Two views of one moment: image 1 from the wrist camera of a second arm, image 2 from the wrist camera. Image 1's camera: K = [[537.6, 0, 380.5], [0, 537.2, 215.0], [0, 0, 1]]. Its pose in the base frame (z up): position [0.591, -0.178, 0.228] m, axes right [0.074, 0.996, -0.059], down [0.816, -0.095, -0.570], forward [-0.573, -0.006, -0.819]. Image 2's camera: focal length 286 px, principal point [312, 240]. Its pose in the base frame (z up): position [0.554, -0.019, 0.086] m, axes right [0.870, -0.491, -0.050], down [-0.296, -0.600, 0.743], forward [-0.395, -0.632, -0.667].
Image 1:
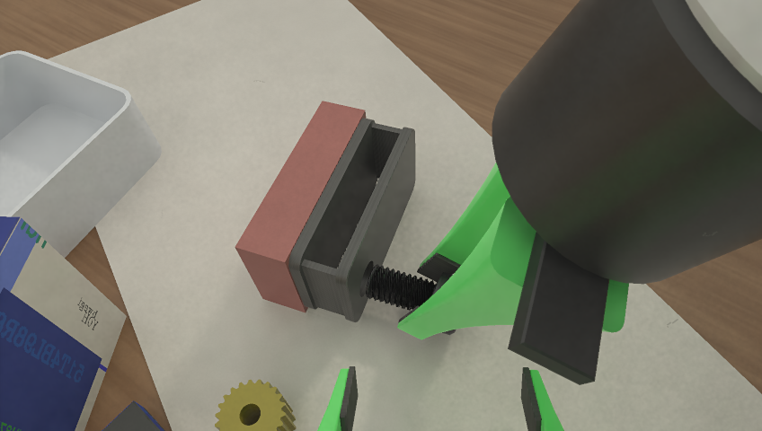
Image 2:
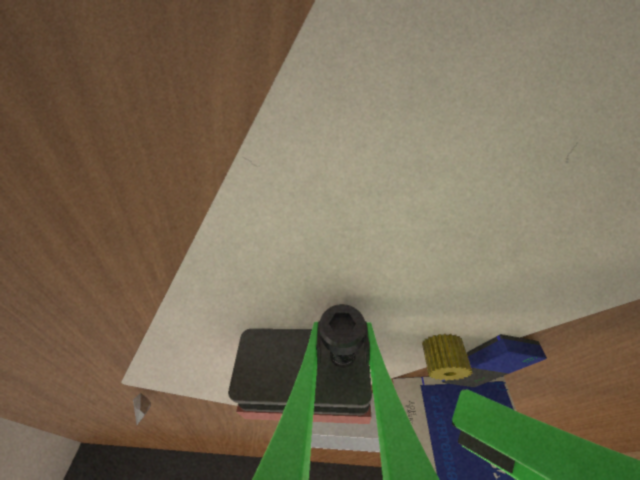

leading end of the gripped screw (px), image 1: [371, 280]
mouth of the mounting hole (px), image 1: [366, 278]
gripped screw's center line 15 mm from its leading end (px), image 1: [404, 290]
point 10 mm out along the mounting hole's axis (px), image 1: [388, 285]
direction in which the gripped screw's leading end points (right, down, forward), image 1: [-0.94, -0.25, 0.24]
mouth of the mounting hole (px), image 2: [342, 354]
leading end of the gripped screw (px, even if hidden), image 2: [342, 352]
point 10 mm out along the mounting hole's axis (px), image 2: [342, 348]
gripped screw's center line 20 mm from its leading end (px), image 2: [342, 339]
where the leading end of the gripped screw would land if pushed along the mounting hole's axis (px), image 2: [342, 354]
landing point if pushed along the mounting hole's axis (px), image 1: [366, 279]
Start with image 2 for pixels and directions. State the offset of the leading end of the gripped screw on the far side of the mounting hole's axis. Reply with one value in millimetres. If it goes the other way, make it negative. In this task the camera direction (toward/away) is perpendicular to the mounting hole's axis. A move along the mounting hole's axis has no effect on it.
0.2
